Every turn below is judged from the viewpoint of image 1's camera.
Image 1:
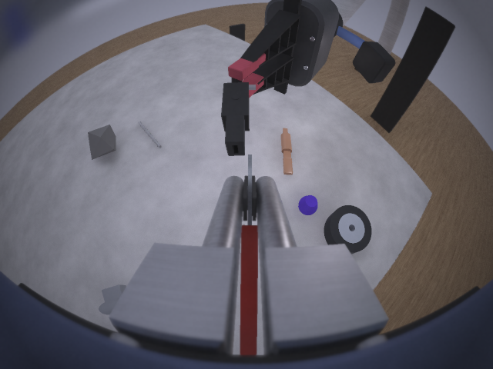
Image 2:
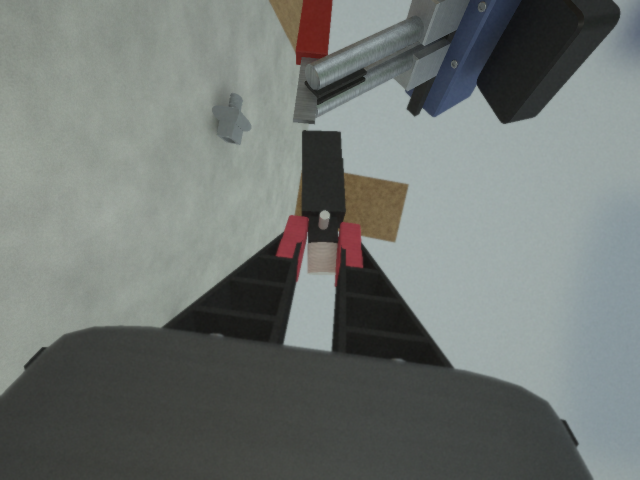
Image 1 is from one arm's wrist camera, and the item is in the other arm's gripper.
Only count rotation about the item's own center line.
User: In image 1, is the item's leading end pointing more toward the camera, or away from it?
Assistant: Toward
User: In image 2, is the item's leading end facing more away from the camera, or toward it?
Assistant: Away
